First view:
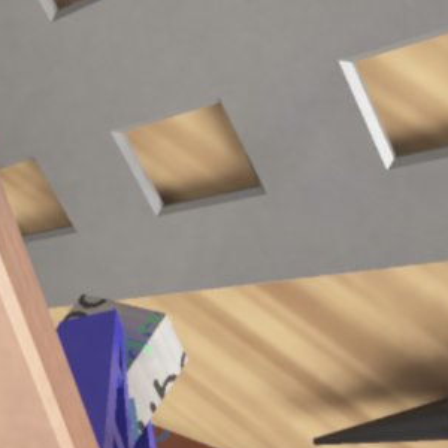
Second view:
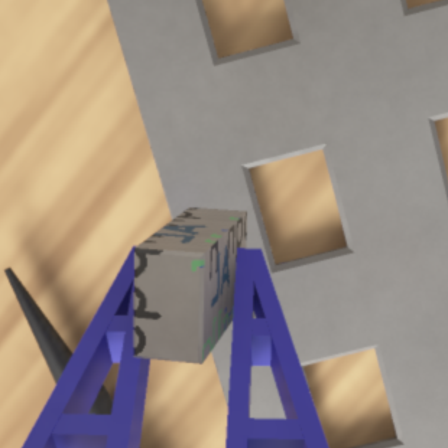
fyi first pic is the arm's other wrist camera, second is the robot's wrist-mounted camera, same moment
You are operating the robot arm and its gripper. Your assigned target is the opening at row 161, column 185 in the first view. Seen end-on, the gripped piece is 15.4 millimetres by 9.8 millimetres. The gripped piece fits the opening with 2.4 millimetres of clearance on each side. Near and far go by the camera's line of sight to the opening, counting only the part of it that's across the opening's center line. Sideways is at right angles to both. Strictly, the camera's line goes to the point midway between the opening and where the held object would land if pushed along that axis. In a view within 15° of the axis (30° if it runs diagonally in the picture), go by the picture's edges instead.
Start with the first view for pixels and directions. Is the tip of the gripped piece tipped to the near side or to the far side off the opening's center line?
near side

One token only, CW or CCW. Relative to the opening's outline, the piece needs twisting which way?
CCW

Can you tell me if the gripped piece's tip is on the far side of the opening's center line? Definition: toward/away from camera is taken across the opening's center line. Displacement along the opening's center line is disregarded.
yes

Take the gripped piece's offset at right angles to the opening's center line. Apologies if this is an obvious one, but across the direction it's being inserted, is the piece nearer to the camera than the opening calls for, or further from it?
further
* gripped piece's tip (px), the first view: (135, 324)
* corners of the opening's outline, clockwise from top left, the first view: (117, 135), (216, 105), (258, 189), (158, 210)
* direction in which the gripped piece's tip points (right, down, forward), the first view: [0.53, -0.68, 0.51]
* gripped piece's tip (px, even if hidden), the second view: (218, 254)
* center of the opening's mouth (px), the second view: (298, 209)
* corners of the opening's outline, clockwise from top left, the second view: (248, 169), (322, 150), (348, 248), (275, 267)
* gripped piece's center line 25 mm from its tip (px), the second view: (172, 301)
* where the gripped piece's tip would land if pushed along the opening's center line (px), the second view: (226, 213)
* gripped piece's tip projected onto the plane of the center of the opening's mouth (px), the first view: (209, 235)
